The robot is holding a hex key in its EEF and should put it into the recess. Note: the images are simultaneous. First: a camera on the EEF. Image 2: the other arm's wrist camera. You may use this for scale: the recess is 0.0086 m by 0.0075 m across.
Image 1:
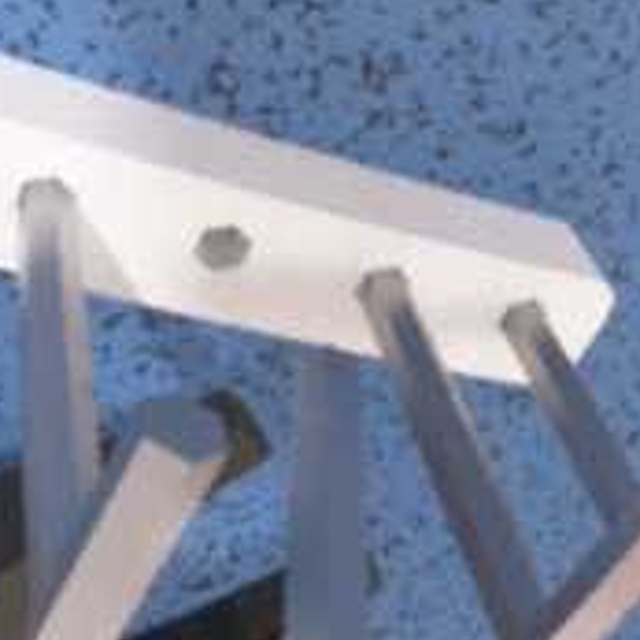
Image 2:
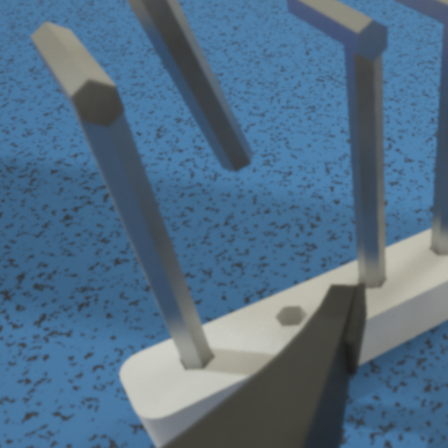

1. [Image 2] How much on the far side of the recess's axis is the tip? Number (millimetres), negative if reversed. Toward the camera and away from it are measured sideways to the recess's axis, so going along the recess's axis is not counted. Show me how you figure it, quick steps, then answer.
Image 2: tip at (238, 162), recess at (291, 315)
Image 1: tip at (326, 369), recess at (222, 248)
Let g be the gap along the axis, d the offset away from image 2's camera, and s the offset to the right in image 2
s ≈ -4.7 mm
In image 2 it looks 36.6 mm out along the axis: 0.71 g + 0.7 d + 0.02 s = 36.6
In image 1 it looks 15.1 mm out along the axis: 0.62 g - 0.47 d + 0.63 s = 15.1
Solving: g = 38.9 mm, d = 12.9 mm
So: 12.9
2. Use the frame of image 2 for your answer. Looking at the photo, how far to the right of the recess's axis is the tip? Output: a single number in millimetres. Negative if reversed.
-4.7
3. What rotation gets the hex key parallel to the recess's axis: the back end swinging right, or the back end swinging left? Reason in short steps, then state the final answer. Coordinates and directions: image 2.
Tip at (238, 162)
30 mm back along its center line: (169, 32)
If it were straight, that would be at (206, 19)
The difference has a component of 39.0 px left
At about 5.63 px/mm, that's 39.0 / 5.63 = 6.9 mm
Its back end leans asin(6.9 / 30) = 13° that way, so its tip points right
So: Right
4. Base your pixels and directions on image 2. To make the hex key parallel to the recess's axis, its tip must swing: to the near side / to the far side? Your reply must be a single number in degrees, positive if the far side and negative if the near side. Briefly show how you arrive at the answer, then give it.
If it were straight, the hex key would be seen about 61° from end-on
It's seen about 57° from end-on
Its back end leans 61 - 57 = 4° to the near side, so its tip points to the far side
So: -4
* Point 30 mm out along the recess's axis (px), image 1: (262, 401)
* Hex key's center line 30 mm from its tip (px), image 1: (326, 580)
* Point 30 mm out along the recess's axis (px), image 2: (273, 222)
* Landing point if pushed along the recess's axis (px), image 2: (267, 287)
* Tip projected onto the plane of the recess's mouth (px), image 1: (260, 169)
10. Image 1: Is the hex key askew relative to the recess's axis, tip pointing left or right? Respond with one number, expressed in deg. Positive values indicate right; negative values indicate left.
12
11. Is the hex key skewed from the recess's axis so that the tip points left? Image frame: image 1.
No
